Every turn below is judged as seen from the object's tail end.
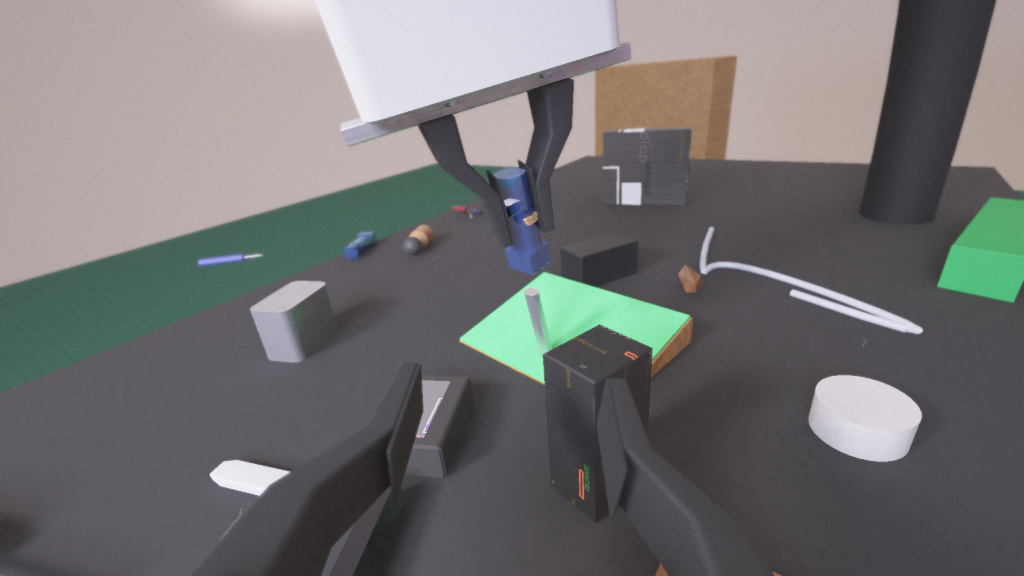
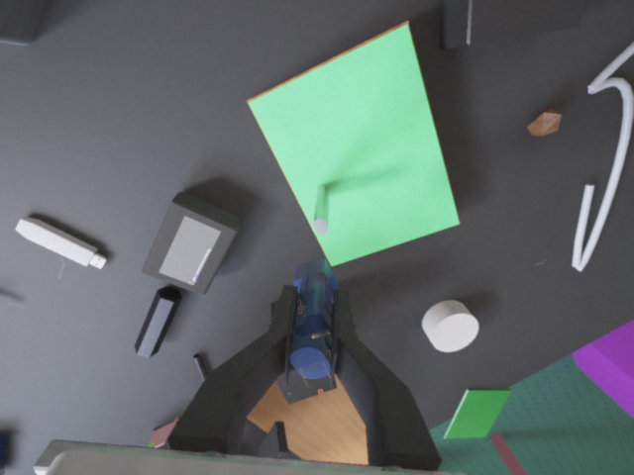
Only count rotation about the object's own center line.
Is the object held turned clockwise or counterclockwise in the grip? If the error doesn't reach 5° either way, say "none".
counterclockwise
